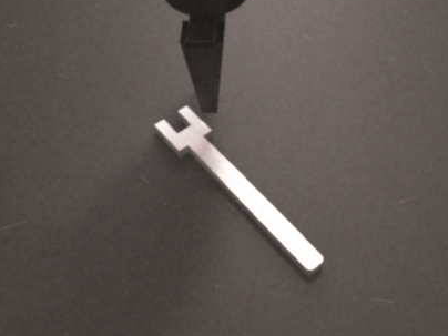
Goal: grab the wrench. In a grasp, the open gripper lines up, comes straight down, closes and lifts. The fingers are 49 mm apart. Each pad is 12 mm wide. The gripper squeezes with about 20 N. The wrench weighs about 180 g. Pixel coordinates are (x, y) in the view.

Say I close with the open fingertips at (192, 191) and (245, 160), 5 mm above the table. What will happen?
It's held firmly, and lifts cleanly.
